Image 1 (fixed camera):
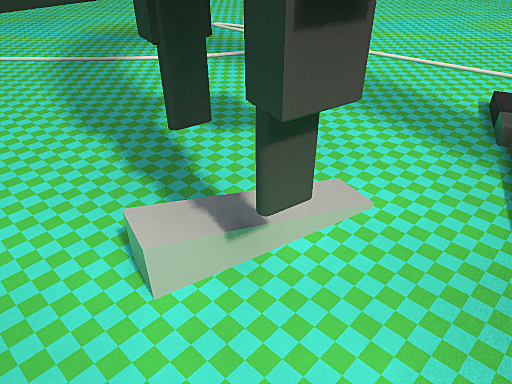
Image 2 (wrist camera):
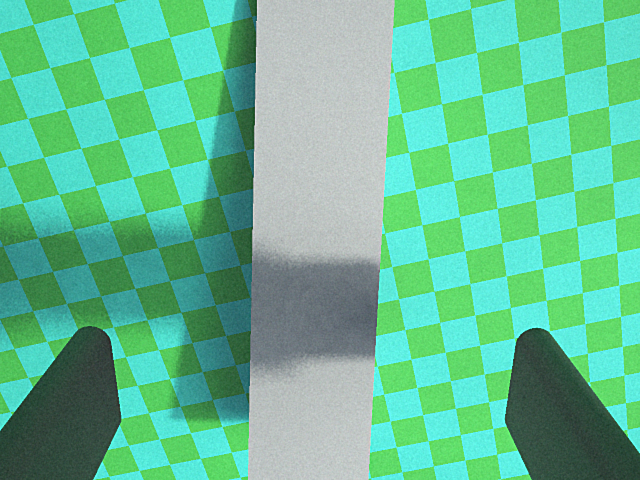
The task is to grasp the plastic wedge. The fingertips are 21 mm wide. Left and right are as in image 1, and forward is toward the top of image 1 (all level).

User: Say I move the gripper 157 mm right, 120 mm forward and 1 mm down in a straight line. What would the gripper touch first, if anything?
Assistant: Nothing
